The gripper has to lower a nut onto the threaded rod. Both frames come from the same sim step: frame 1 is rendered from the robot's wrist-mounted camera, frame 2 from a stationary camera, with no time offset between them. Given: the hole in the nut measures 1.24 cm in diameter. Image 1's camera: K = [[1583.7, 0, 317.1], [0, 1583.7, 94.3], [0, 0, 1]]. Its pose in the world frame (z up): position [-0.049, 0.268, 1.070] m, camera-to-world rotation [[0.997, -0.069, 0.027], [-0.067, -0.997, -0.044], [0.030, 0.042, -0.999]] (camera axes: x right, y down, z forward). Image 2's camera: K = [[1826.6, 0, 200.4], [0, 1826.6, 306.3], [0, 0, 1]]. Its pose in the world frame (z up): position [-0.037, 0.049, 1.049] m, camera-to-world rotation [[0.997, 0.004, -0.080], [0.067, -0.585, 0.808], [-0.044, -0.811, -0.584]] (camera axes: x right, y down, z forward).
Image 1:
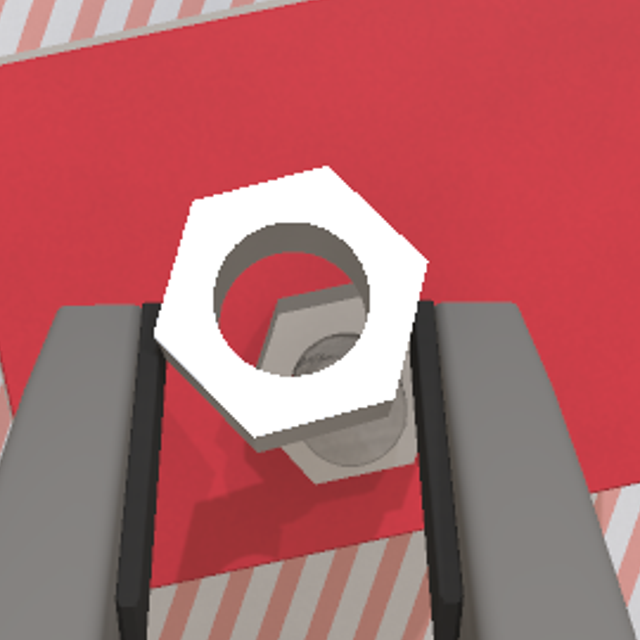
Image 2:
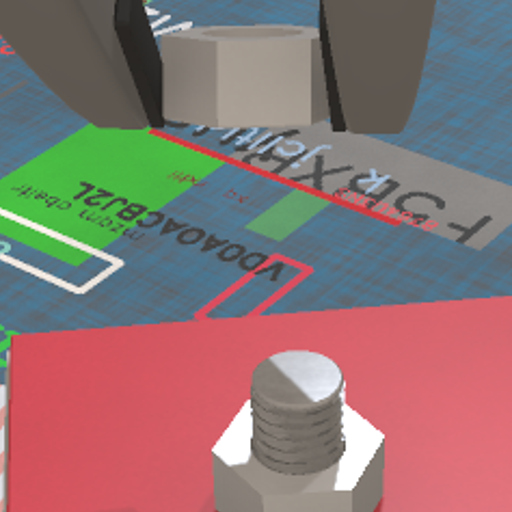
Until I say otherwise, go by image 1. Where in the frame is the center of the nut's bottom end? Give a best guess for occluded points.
(292, 323)

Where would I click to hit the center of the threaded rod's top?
(351, 412)

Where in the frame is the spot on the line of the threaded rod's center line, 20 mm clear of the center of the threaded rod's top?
(362, 466)

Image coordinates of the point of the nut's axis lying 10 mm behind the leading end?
(291, 298)

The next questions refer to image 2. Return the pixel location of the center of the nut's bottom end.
(253, 116)

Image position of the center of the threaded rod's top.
(297, 377)

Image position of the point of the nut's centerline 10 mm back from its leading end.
(252, 34)

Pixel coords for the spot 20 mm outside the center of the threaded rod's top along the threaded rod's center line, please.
(295, 243)

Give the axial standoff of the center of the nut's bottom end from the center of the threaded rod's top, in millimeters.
28.6 mm

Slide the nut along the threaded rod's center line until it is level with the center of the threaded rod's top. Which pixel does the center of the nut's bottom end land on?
(258, 306)

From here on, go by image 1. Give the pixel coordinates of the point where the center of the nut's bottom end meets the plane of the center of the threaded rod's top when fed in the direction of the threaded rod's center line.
(289, 271)

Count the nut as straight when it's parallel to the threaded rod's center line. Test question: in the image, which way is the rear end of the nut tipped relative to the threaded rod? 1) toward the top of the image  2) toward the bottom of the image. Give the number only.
1

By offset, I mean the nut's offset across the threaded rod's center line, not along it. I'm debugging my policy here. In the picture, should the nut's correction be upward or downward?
Downward

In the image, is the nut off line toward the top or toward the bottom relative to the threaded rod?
Toward the top

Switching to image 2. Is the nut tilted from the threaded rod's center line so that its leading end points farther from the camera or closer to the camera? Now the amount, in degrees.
Closer, 21.9°

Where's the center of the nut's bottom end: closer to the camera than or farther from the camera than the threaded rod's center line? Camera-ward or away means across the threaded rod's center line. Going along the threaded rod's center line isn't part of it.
Farther

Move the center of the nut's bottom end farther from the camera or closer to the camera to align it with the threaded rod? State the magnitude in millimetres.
Closer, 15.2 mm
